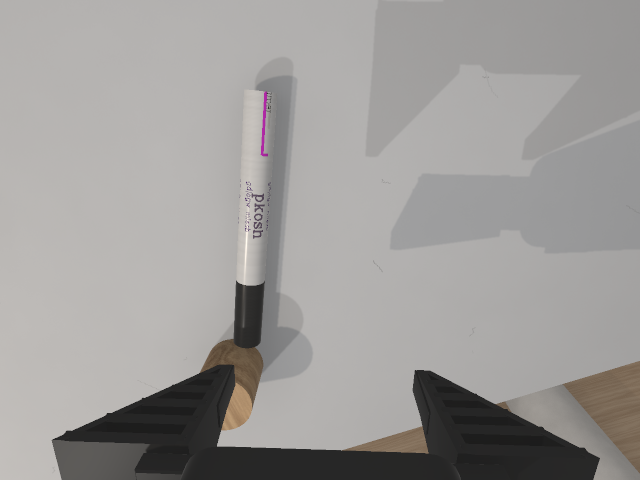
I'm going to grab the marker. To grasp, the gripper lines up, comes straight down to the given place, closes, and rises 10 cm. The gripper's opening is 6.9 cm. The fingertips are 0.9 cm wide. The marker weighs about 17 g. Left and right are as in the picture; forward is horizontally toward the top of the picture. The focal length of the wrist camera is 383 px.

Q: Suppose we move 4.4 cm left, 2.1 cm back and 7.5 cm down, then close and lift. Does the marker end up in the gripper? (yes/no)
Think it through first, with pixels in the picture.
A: Open fingertips: (192, 322) and (308, 325)
Their height above the table: 0.7 cm
Way in: clear.
The fingers overlap it by 0.9 cm from their tips.
Width at the pads: 1.6 cm
Once gripped, the pads press on it head-on.
Weight: about 17 g
Center of mass: (253, 229), 5.9 cm horizontally from the middle of where it's gripped
The pads can hold that.
Answer: yes
